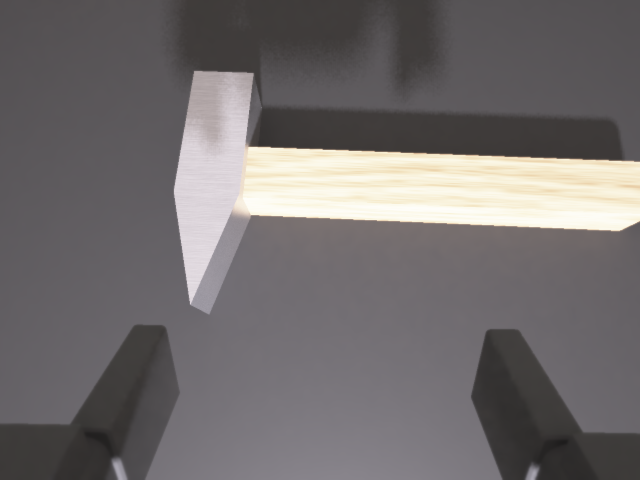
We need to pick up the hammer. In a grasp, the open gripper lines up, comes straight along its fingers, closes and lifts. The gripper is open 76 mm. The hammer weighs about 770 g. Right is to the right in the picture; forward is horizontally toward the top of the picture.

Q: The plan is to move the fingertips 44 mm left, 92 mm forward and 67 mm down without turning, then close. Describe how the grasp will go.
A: It's held firmly, and lifts cleanly.

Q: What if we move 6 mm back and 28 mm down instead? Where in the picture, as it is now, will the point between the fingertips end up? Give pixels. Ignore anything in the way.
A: [324, 386]

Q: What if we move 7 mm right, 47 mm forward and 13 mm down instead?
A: [347, 208]
